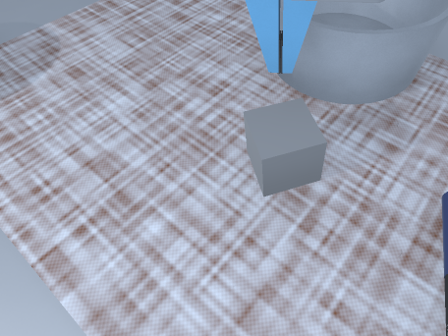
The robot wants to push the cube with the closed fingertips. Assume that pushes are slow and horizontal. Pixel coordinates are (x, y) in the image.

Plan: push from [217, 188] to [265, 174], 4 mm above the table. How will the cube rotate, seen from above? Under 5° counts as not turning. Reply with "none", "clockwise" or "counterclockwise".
counterclockwise
